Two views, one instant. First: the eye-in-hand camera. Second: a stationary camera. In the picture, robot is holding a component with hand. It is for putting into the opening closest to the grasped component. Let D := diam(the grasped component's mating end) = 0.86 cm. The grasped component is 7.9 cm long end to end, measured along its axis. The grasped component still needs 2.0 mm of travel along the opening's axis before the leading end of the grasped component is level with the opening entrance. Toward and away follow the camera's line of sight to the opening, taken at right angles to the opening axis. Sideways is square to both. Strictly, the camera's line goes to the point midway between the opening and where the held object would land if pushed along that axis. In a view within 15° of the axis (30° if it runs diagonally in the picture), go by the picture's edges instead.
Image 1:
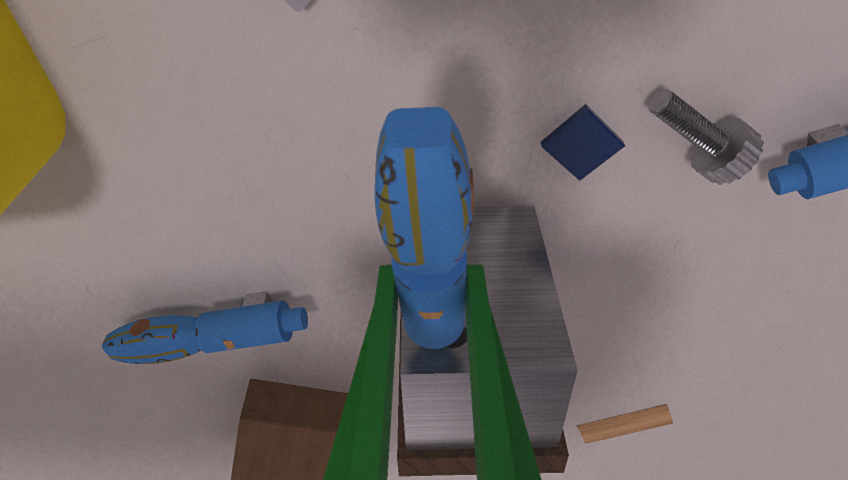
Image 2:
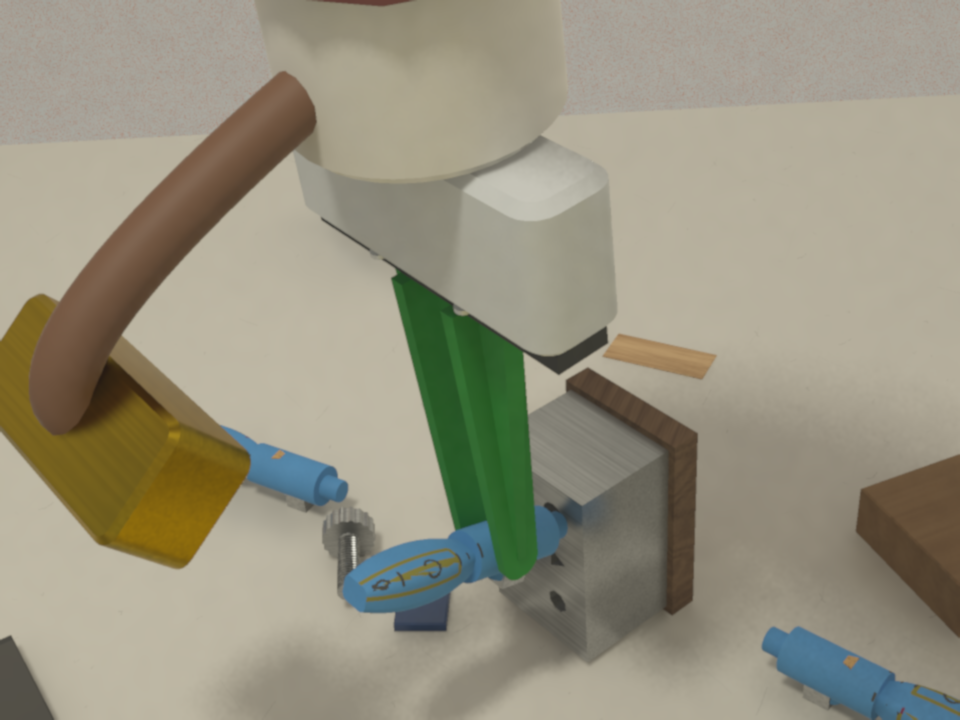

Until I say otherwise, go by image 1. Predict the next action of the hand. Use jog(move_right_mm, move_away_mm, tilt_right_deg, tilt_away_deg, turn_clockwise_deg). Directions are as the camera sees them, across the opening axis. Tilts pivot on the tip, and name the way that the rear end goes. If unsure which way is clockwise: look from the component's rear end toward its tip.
jog(4.4, 0.4, 1, 18, 0)
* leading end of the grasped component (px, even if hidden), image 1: (435, 330)
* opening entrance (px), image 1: (451, 334)
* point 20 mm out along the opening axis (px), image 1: (452, 281)
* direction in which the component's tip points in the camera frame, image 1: [0.05, 0.52, 0.86]
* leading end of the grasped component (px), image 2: (558, 524)
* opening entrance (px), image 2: (553, 515)
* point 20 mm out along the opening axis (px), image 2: (504, 546)
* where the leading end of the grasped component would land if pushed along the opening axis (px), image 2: (562, 521)
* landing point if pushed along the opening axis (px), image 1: (435, 335)
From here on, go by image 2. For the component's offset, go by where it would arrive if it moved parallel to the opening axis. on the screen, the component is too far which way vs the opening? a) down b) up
a
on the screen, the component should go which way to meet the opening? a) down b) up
b
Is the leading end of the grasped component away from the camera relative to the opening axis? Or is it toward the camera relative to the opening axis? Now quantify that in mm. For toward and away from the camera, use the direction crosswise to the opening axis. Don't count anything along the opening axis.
toward, 3.0 mm
